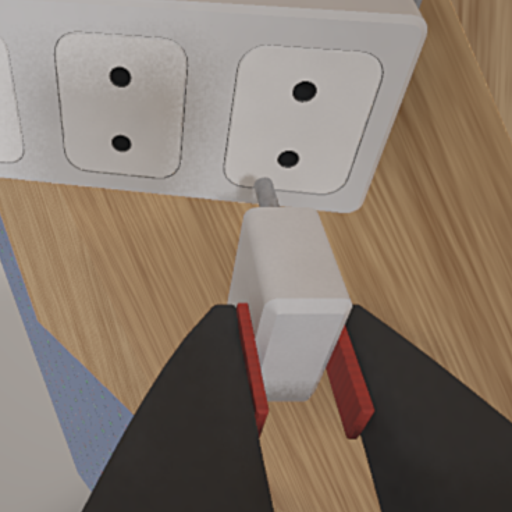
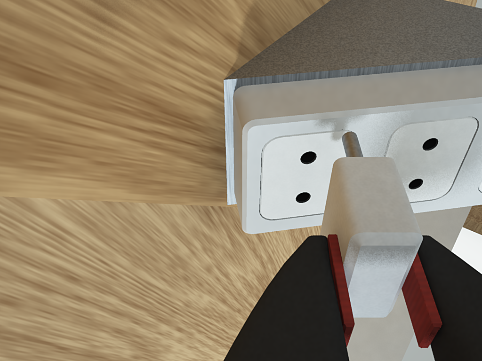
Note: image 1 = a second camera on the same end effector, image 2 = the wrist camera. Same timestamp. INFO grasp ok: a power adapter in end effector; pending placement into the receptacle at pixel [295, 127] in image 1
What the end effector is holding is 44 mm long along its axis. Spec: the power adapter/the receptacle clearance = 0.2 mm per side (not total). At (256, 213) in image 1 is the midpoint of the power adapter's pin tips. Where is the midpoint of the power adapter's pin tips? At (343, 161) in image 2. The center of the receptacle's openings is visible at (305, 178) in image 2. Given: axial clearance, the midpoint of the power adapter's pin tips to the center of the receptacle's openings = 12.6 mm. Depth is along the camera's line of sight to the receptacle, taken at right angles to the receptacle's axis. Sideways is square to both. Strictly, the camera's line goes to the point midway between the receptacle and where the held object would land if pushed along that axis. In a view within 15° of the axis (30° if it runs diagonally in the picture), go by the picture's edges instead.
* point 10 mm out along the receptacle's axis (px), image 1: (298, 150)
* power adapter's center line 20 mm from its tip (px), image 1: (271, 271)
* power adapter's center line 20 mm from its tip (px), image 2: (356, 209)
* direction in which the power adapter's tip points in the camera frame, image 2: [0.00, -0.69, 0.72]
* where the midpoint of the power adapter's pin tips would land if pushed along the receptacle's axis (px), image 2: (331, 136)
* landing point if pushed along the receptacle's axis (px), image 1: (256, 182)
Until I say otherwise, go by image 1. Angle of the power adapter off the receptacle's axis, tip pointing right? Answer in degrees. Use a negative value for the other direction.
-9
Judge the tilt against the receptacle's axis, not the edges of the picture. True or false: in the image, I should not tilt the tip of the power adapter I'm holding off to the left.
True
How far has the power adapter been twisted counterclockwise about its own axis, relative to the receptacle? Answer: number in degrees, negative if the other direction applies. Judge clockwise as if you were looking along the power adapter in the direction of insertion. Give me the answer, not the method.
0
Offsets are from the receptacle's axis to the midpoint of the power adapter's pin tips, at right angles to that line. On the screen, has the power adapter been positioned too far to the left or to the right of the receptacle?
It has been positioned too far to the left.
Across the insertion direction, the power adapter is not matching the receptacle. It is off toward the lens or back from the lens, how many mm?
Back from the lens, 16 mm.
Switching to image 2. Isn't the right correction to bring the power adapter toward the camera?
No
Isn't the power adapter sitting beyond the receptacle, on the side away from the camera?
No
